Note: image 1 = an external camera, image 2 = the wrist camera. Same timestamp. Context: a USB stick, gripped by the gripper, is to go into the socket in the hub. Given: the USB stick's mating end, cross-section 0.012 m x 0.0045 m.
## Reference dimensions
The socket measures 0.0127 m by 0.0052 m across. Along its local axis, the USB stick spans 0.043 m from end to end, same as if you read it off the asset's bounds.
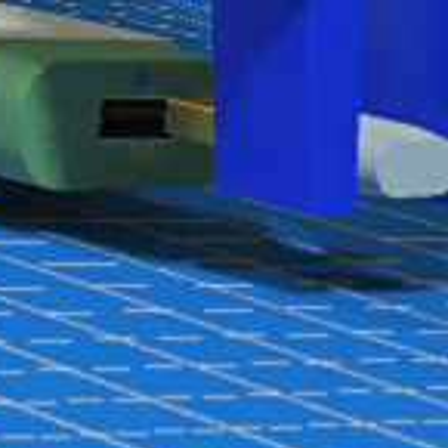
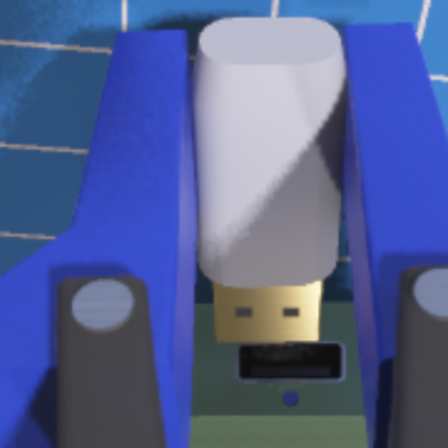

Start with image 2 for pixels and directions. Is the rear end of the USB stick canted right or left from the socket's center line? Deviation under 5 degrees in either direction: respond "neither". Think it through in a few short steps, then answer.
Tip at [266, 327]
30 mm back along its center line: [268, 143]
If it were straight, that would be at [259, 144]
The difference has a component of 9.2 px right
At about 9.94 px/mm, that's 9.2 / 9.94 = 0.9 mm
Its rear end leans asin(0.9 / 30) = 2° that way, so its tip points left
Answer: neither
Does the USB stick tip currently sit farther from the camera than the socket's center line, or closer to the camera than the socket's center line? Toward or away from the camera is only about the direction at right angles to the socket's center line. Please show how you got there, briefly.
Image 2: tip at [266, 327], socket at [290, 361]
Image 1: tip at [202, 114], socket at [138, 119]
Let g be the gap along the axis, d the offset away from image 2's camera, and s the offset to the right in image 2
s ≈ -2.7 mm
In image 2 it looks 3.9 mm out along the axis: 0.58 g + 0.81 d + 0.01 s = 3.9
In image 1 it looks -2.4 mm across the axis (down is positive): 0.98 d + 0.21 s = -2.4
Solving: g = 9.4 mm, d = -1.9 mm
Answer: Closer
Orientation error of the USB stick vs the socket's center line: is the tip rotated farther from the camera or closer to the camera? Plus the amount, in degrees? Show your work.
If it were straight, the USB stick would be seen about 37° from end-on
It's seen about 37° from end-on
Its rear end leans 37 - 37 = 0°
Answer: 0 degrees
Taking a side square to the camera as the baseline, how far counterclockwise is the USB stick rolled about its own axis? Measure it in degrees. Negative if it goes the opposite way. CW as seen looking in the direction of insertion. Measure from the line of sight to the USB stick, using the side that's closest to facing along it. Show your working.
Across its tip, its midline runs from [215, 328] to [318, 326]
Square to the camera, that would run from [215, 326] to [318, 327]
So it's rolled about 2° counterclockwise
Answer: 2
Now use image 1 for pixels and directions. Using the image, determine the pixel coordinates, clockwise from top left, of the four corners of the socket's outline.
[100, 99], [177, 99], [175, 138], [98, 139]
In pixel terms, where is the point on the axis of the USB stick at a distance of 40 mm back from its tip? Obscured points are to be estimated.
[401, 163]
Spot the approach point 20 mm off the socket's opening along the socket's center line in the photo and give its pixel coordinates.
[237, 142]
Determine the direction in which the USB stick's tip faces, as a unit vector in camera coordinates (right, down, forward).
[-0.71, -0.26, 0.65]
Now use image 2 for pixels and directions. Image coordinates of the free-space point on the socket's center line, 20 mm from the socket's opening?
[288, 255]
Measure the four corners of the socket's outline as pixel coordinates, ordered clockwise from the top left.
[239, 344], [341, 343], [342, 379], [238, 379]
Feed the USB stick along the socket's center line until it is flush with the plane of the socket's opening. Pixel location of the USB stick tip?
[268, 375]
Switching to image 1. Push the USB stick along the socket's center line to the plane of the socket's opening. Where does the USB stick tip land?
[155, 104]
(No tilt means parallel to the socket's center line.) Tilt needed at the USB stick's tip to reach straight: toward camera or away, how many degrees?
Toward, 2°
